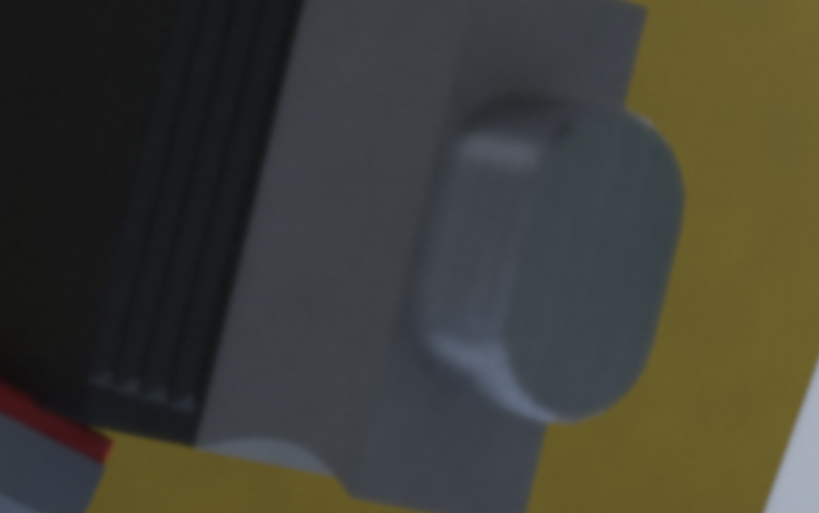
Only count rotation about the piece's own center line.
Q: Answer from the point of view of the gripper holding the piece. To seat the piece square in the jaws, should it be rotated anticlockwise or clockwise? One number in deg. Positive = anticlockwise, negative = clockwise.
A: 14
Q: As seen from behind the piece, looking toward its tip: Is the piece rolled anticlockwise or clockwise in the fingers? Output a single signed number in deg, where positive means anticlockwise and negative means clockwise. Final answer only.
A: -14
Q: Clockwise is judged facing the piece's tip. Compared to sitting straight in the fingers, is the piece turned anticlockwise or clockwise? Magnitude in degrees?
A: anticlockwise, 14°
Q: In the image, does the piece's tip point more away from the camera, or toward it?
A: toward
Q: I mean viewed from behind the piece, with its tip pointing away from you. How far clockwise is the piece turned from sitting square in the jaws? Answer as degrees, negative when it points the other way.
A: 14
